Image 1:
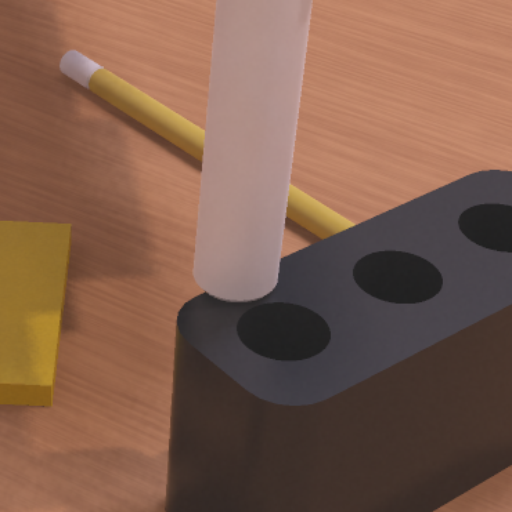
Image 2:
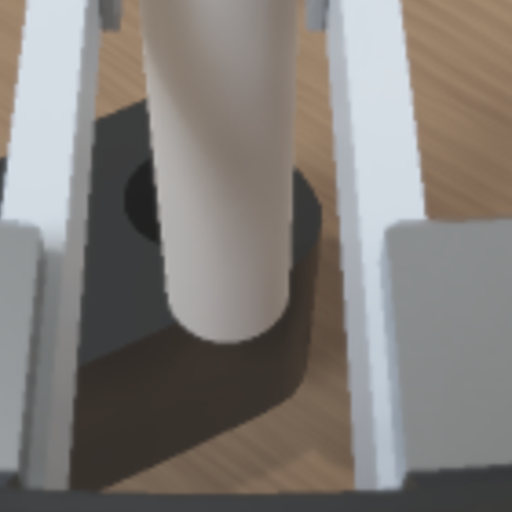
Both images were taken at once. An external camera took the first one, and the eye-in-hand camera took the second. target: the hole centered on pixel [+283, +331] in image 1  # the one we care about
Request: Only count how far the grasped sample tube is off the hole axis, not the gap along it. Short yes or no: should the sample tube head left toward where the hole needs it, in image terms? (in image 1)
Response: No

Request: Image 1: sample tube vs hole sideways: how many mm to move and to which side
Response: 9.4 mm, right

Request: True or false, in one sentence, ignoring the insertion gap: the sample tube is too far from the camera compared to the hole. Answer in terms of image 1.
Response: True, it is too far from the camera.

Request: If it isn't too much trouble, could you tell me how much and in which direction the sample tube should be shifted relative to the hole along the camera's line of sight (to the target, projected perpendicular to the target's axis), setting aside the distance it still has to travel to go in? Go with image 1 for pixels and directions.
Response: 13.3 mm toward the camera
